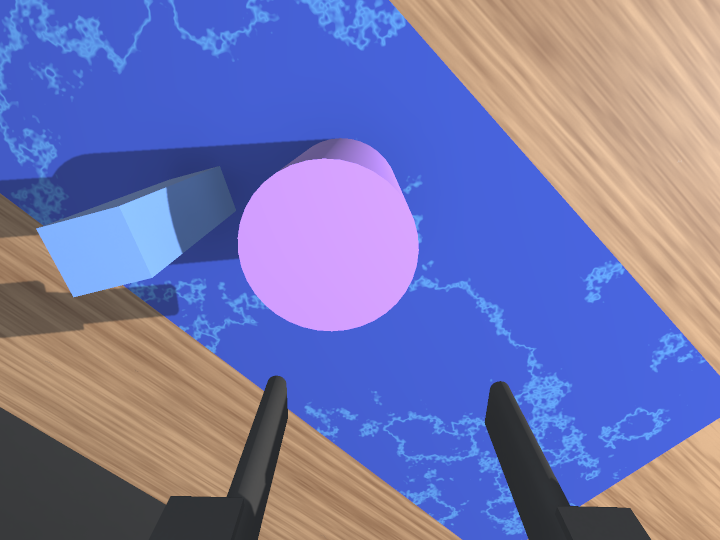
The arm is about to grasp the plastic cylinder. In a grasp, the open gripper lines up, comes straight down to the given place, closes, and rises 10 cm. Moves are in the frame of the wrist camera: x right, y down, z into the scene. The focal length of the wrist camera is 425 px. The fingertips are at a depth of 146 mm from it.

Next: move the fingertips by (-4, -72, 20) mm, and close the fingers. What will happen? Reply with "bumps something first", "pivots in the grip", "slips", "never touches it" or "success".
bumps something first

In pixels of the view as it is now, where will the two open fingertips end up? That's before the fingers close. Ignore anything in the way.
(285, 197) and (459, 201)

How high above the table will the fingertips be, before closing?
76 mm

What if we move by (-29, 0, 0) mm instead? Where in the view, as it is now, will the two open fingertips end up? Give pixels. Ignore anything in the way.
(203, 397) and (400, 402)

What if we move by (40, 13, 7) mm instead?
(403, 427) and (592, 432)

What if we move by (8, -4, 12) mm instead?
(315, 378) and (498, 383)

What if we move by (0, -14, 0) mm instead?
(288, 358) and (485, 363)
